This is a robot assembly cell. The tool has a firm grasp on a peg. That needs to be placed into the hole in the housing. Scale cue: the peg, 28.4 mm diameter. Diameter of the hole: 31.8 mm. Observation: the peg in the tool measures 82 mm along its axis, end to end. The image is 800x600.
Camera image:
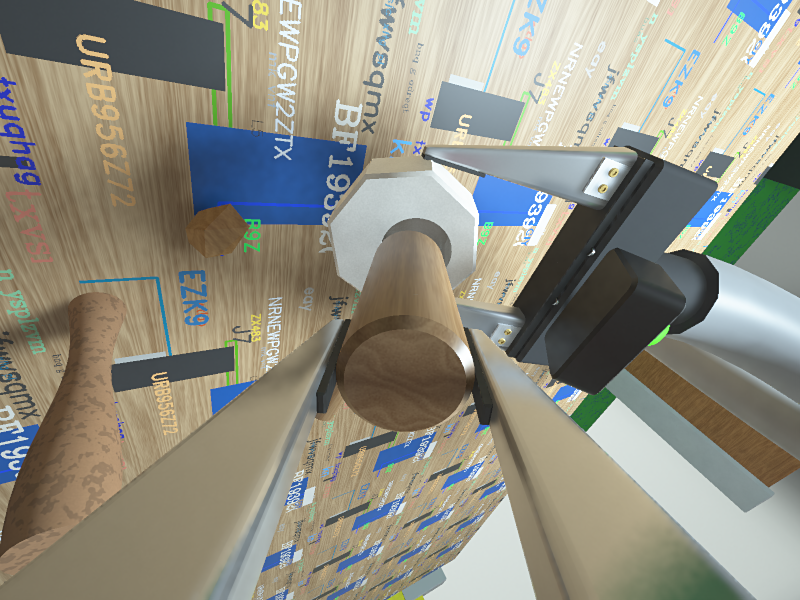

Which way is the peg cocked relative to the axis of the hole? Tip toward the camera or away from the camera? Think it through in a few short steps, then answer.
Tip at (408, 264)
50 mm back along its center line: (406, 315)
If it were straight, that would be at (402, 344)
The difference has a component of 26.8 px toward the camera
At about 2.71 px/mm, that's 26.8 / 2.71 = 9.9 mm
Its back end leans asin(9.9 / 50) = 11° that way, so its tip points away from the camera
So: away

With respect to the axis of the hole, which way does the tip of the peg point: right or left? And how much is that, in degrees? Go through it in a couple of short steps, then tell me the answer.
Tip at (408, 264)
50 mm back along its center line: (406, 315)
If it were straight, that would be at (402, 344)
The difference has a component of 2.6 px right
At about 3.47 px/mm, that's 2.6 / 3.47 = 0.7 mm
Its back end leans asin(0.7 / 50) = 1° that way, so its tip points left
So: 1 degree left

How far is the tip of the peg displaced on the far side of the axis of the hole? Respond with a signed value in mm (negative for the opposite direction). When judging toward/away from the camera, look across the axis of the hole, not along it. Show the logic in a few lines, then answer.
Tip at (408, 264), hole at (415, 252)
Gap along the axis ≈ 14.6 mm
Pushed straight in, it lands at (409, 248)
Its miss has a component of 3.3 px toward the camera
Scale that way ≈ 2.04 px/mm
Offset = 3.3 / 2.04 = 1.6 mm
So: -1.6

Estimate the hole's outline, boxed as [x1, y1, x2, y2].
[380, 218, 451, 282]

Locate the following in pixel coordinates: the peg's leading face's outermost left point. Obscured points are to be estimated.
(378, 262)

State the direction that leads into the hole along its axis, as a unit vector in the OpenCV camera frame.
[0.05, -0.56, 0.83]

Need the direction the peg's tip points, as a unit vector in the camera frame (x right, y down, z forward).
[0.03, -0.38, 0.92]

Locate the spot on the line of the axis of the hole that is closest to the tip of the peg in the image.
(415, 267)

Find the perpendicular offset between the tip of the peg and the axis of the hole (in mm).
3.4
